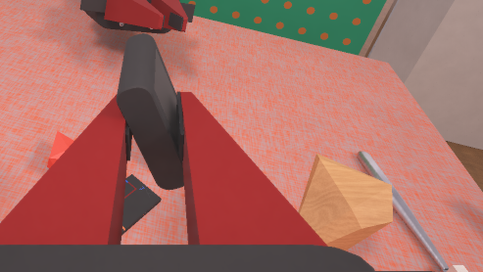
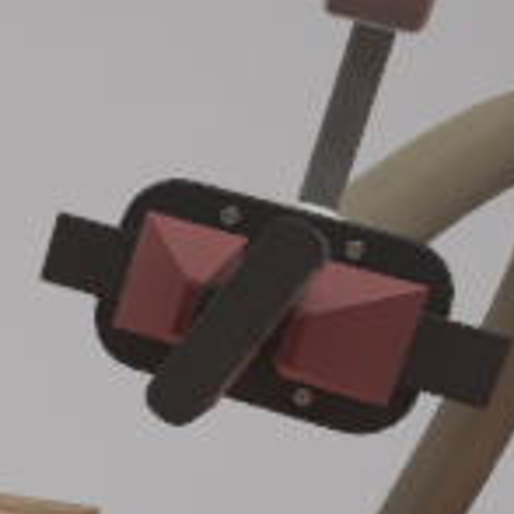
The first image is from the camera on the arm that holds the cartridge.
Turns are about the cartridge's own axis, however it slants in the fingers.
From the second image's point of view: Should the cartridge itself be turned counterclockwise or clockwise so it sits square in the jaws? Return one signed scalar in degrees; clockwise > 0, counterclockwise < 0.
-20

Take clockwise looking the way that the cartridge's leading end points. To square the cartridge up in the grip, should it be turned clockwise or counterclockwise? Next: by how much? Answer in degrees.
20° clockwise

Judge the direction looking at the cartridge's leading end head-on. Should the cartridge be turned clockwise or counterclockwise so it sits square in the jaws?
counterclockwise
